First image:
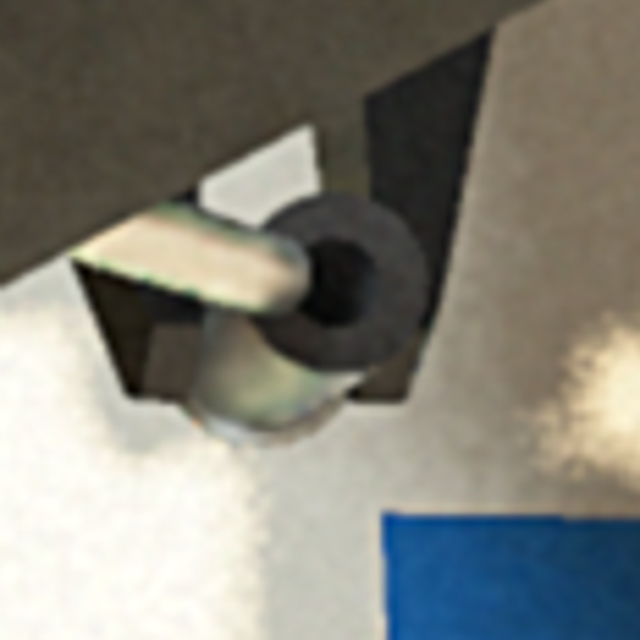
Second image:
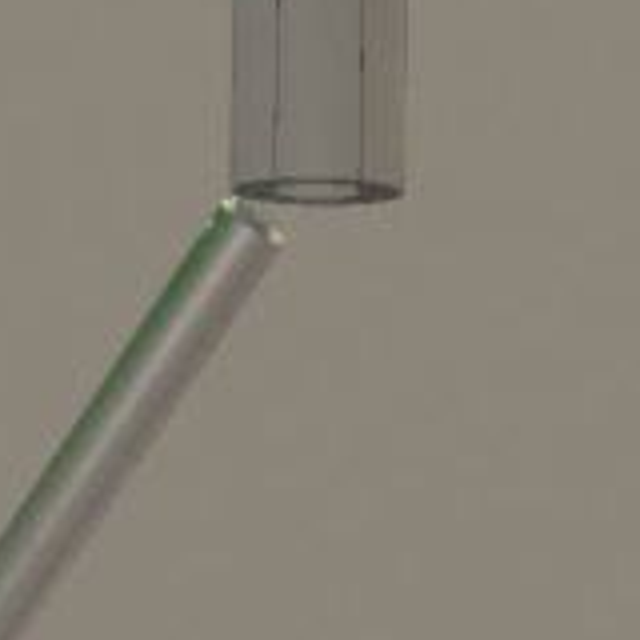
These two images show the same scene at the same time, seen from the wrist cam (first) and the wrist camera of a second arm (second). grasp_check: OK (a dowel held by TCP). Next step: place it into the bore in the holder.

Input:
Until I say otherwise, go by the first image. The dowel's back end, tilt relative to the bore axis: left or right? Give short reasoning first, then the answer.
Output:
Leading end at (276, 277)
20 mm back along its center line: (135, 230)
If it were straight, that would be at (326, 226)
The difference has a component of 183.7 px left
At about 17.07 px/mm, that's 183.7 / 17.07 = 10.8 mm
Its back end leans asin(10.8 / 20) = 33° that way, so its leading end points right
Answer: Left
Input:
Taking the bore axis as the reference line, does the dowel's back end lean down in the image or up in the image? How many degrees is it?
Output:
Up, 1°
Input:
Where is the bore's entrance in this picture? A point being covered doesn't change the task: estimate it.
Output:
(335, 283)
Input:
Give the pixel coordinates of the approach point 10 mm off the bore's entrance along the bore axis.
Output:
(361, 259)
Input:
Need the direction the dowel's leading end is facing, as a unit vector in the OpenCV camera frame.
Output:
[0.55, 0.18, 0.81]
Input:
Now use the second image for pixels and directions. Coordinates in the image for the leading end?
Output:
(258, 214)
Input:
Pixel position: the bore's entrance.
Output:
(317, 191)
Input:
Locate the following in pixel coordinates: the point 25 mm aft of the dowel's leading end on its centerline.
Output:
(56, 519)
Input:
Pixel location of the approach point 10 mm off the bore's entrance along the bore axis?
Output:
(314, 336)
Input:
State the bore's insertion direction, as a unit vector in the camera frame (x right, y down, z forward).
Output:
[0.02, -1.00, 0.02]
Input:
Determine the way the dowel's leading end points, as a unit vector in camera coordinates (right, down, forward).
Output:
[0.55, -0.83, 0.03]
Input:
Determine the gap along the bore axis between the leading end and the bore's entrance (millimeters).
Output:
1.7 mm
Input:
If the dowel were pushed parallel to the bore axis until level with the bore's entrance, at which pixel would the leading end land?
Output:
(258, 190)
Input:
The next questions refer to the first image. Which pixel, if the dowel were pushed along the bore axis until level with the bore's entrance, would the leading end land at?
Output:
(272, 280)
